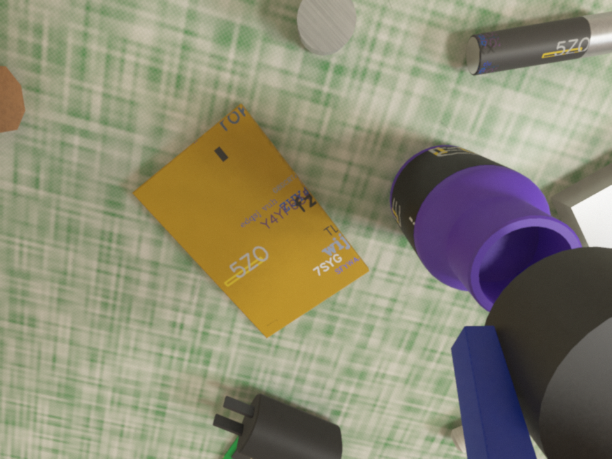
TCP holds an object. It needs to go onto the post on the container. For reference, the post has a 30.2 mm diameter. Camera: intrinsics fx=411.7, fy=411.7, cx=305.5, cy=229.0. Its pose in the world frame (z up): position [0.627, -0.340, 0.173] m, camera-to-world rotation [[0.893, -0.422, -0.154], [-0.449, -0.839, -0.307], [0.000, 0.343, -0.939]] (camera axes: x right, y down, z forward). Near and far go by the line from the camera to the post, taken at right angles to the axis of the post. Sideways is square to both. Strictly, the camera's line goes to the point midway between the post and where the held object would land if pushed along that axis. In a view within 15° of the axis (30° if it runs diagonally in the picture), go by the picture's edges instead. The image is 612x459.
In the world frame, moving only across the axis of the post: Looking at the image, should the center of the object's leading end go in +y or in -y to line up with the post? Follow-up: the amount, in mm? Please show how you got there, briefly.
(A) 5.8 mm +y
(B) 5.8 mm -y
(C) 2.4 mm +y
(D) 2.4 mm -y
Move down in the image ≈ -3.4 mm, along [-0.92, -0.39, 0.00]
Move away from the camera ≈ 4.1 mm, along [0.39, -0.92, 0.00]
y: -3.4 × -0.39 + 4.1 × -0.92 = -2.4 mm
So: D
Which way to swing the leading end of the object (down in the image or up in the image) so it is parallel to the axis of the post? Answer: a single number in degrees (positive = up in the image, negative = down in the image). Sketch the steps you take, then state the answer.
Leading end at x=572, y=334
10 mm back along its center line: x=610, y=364
If it were straight, that would be at x=607, y=367
The difference has a component of 4.1 px up in the image
At about 6.0 px/mm, that's 4.1 / 6.0 = 0.7 mm
Its rear end leans asin(0.7 / 10) = 4° that way, so its leading end points down in the image
So: +4
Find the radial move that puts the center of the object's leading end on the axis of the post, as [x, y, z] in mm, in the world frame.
[4.8, -2.5, 0.0]
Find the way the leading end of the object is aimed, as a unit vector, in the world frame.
[-0.06, -0.03, -1.00]
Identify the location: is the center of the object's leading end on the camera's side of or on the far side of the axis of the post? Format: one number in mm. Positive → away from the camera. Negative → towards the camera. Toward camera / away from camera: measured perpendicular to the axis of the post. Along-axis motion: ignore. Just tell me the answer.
-4.1
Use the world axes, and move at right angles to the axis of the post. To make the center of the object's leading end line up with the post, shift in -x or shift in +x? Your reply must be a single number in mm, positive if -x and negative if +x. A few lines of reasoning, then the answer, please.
Move down in the image ≈ -3.4 mm, along [-0.92, -0.39, 0.00]
Move away from the camera ≈ 4.1 mm, along [0.39, -0.92, 0.00]
x: -3.4 × -0.92 + 4.1 × 0.39 = 4.7 mm
So: -4.7
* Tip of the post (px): x=526, y=270
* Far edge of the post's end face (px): x=560, y=301
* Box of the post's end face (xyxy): [470, 218, 582, 317]
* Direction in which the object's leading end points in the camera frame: [-0.04, -0.29, 0.96]
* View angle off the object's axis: 45°
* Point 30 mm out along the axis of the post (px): x=603, y=337
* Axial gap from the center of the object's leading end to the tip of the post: 29.0 mm
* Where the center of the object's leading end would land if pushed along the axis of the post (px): x=505, y=270
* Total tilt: 4°
